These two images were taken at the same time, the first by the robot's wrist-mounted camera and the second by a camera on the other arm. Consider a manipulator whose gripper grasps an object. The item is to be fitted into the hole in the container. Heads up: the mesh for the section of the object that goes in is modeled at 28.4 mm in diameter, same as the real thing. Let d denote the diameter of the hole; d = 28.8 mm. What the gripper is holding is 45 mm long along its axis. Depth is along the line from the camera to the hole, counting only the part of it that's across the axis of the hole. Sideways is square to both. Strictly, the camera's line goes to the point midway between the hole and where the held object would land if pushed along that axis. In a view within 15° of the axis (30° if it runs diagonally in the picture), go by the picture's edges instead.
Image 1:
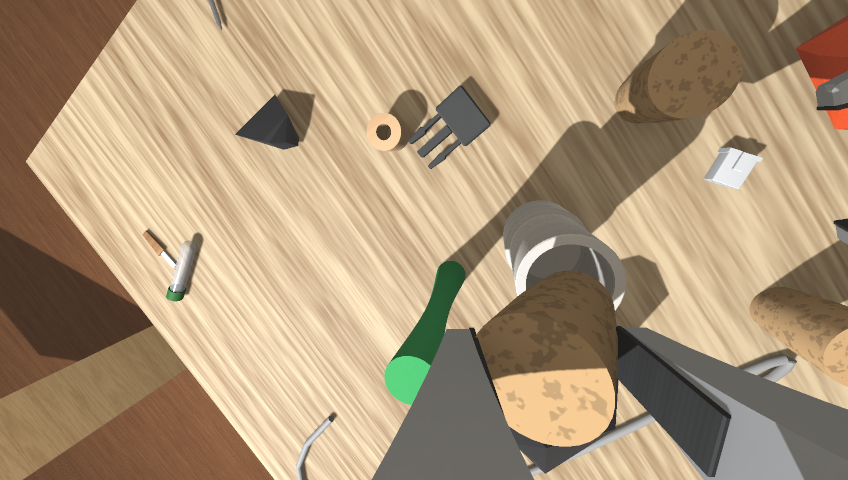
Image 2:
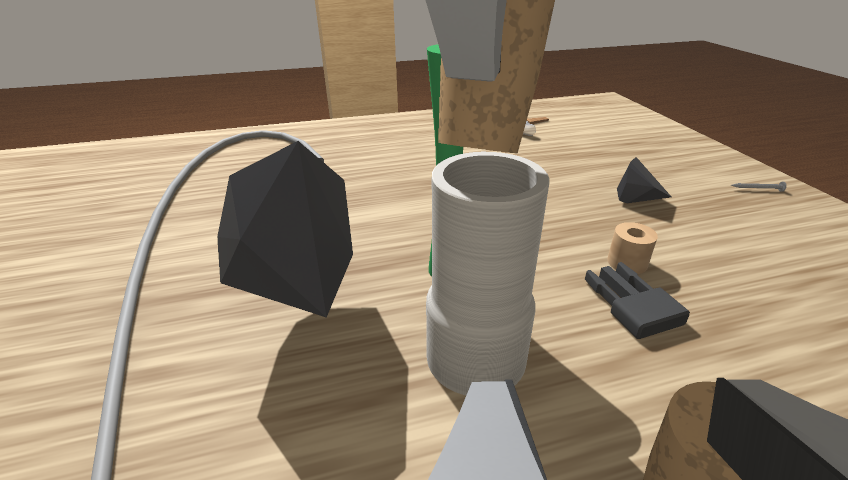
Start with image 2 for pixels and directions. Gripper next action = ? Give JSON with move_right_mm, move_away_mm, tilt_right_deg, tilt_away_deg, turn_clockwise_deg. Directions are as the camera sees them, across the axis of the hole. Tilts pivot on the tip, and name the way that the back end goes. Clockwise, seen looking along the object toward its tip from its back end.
{"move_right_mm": 4.2, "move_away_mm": -1.2, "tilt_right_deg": -5, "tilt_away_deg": -21, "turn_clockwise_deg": 0}
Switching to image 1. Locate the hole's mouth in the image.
x=569, y=284
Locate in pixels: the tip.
x=572, y=305
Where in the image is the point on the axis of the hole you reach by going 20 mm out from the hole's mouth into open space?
x=584, y=309
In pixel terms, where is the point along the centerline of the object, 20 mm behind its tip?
x=558, y=331
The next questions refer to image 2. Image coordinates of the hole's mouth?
x=490, y=174
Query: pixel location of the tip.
x=477, y=147
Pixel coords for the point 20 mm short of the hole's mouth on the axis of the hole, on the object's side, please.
x=495, y=109
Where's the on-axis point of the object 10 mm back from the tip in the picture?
x=482, y=113
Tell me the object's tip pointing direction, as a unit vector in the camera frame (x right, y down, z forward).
[-0.13, 0.96, 0.24]
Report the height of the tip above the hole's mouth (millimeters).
7.8
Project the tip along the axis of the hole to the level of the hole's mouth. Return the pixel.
x=476, y=171
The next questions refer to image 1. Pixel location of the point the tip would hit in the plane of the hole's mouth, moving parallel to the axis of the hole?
x=566, y=296
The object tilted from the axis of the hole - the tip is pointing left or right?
right
